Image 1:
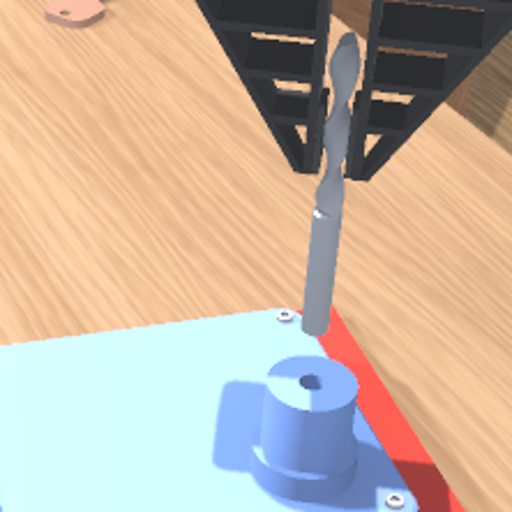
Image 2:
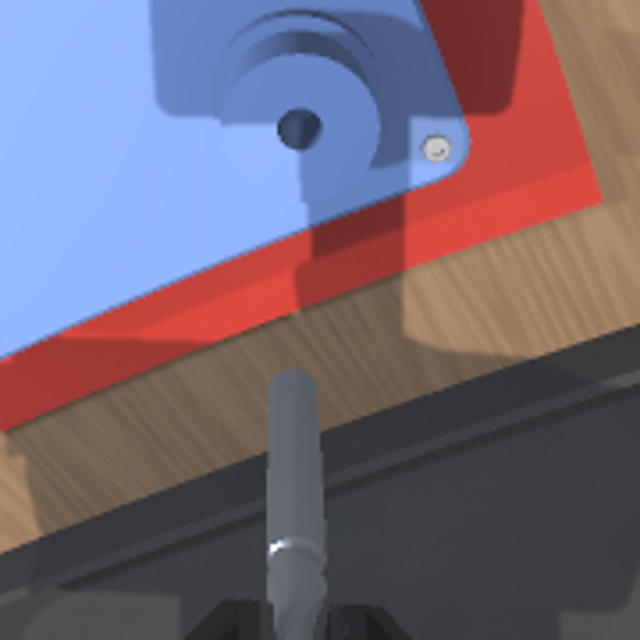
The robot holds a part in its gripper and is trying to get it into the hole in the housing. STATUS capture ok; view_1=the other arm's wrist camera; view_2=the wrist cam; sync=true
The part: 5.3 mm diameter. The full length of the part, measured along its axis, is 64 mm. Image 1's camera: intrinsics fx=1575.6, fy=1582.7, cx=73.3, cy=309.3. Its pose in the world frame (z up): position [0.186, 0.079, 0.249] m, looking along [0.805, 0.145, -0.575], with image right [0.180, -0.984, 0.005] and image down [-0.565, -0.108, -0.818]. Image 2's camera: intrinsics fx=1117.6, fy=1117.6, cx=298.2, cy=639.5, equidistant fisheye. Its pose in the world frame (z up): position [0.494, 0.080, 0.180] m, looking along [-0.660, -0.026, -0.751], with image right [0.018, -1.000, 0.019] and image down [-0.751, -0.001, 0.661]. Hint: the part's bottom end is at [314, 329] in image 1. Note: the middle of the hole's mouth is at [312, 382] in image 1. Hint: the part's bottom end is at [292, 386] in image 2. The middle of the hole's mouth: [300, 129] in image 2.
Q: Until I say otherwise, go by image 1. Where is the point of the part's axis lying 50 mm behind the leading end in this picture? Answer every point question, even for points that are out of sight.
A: [339, 108]

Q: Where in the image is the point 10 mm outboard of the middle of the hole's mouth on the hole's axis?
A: [316, 344]

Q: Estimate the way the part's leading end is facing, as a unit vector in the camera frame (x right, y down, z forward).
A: [0.01, 0.77, 0.64]

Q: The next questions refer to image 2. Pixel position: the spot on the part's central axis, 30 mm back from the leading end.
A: [297, 574]

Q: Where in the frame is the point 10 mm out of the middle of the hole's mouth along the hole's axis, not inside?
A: [301, 151]

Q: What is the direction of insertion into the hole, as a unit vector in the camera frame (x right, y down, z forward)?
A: [-0.02, -0.66, 0.75]

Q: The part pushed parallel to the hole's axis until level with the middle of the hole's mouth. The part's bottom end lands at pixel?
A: [289, 283]

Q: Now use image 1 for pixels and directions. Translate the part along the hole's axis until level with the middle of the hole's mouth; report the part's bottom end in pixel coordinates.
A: [301, 444]

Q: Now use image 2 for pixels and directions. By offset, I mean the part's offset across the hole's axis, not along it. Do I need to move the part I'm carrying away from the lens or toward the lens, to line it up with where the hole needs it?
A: I need to move it toward the lens.

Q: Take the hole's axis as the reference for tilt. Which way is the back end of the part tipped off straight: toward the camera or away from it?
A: The back end is tipped away from the camera.

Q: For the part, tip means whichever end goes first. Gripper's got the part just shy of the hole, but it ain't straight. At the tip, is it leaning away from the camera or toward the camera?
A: Toward

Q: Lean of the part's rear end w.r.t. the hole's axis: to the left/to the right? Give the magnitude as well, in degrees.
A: 0°

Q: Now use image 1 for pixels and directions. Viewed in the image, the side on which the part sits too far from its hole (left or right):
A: Left

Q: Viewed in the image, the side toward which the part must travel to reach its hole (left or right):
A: Right
